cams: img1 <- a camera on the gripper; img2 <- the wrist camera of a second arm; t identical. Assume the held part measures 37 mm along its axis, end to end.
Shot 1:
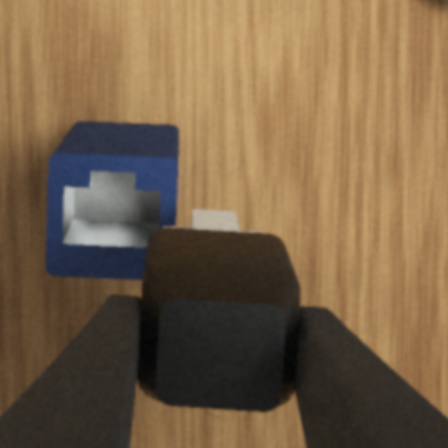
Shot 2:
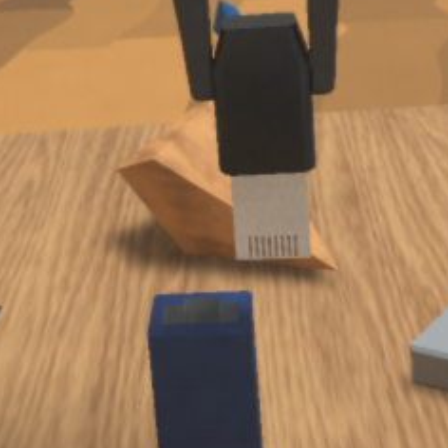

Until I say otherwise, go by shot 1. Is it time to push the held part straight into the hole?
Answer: Not yet. Move the held part 12 mm left and 2 mm up in the image. Then slide it straight in.
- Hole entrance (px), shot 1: [111, 217]
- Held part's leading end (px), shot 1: [211, 255]
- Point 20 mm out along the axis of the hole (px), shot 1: [100, 253]
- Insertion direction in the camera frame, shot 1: [0.05, -0.08, 1.00]
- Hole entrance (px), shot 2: [200, 313]
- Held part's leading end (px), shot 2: [273, 251]
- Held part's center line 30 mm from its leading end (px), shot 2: [261, 68]
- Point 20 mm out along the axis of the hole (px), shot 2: [191, 198]
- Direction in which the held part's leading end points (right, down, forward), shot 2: [0.10, 0.96, 0.25]
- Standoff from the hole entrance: 11 mm
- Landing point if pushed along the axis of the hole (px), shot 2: [278, 315]
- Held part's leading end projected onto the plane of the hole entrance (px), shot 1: [209, 235]
